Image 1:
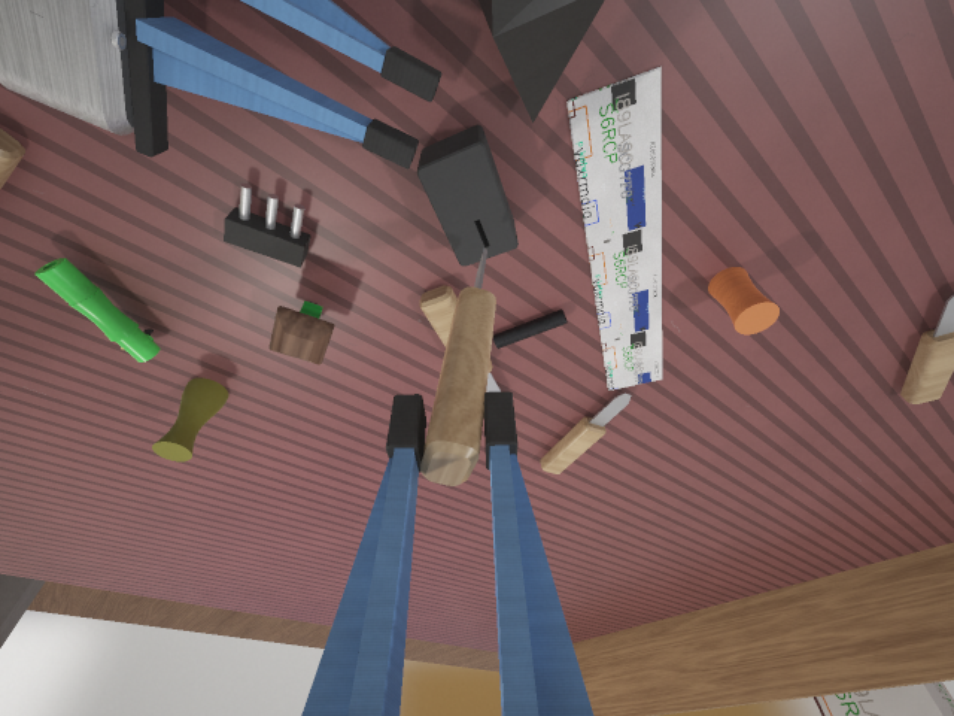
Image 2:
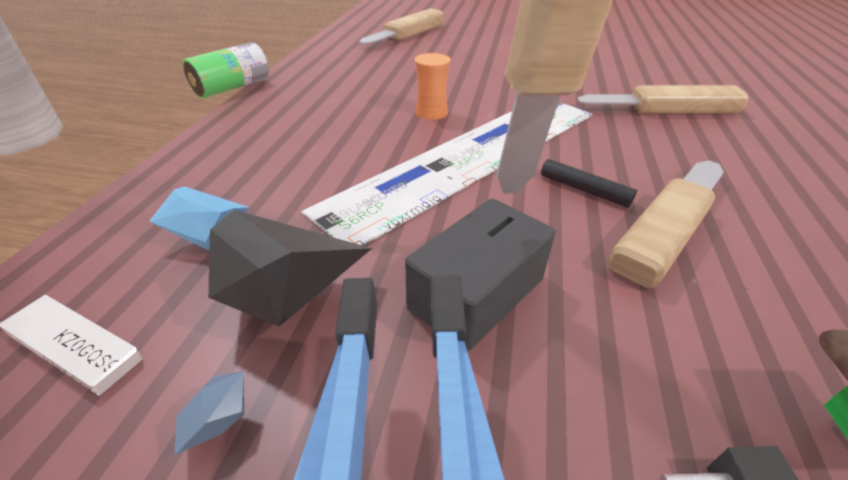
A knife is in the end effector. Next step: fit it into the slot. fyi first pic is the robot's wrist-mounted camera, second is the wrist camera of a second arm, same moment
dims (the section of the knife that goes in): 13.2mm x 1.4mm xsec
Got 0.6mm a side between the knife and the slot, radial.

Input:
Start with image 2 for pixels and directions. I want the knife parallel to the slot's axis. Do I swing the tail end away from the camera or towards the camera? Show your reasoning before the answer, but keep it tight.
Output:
Tip at (510, 192)
50 mm back along its center line: (552, 47)
If it were straight, that would be at (535, 40)
The difference has a component of 4.6 px towards the camera
At about 1.14 px/mm, that's 4.6 / 1.14 = 4.0 mm
Its tail end leans asin(4.0 / 50) = 5° that way, so its tip points away from the camera
Answer: away
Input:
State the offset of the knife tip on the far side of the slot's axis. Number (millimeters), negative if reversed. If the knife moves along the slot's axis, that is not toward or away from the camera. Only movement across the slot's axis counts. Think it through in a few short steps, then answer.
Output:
Image 2: tip at (510, 192), slot at (500, 226)
Image 1: tip at (483, 253), slot at (482, 234)
Let g be the gap along the axis, d the offset away from image 2's camera, and s the offset to the right in image 2
s ≈ 1.3 mm
In image 2 it looks 12.0 mm out along the axis: 0.79 g + 0.62 d = 12.0
In image 1 it looks 0.0 mm across the axis (right is positive): 0.73 d - 0.68 s = 0.0
Solving: g = 14.2 mm, d = 1.2 mm
Answer: 1.2
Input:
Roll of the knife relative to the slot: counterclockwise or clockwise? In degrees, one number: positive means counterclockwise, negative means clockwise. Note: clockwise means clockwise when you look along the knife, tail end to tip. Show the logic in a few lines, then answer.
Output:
Across its tip, its midline runs from (503, 193) to (516, 192)
Matched to the slot, that would run from (506, 195) to (514, 189)
So it's rolled about 36° clockwise
Answer: -36
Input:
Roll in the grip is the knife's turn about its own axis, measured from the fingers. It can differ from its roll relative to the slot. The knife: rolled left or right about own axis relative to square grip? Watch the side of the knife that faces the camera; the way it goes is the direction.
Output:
left
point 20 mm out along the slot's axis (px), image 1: (483, 256)
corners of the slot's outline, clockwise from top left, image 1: (474, 221), (479, 219), (490, 246), (485, 247)
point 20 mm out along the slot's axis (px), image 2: (508, 180)
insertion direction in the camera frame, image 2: [-0.01, 0.75, 0.66]
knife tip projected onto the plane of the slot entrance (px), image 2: (504, 224)
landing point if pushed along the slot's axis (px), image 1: (482, 237)
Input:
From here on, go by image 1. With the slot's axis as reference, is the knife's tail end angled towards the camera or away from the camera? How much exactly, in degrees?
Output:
away, 1 degree
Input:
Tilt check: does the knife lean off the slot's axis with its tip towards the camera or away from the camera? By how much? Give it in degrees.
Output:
towards, 1 degree
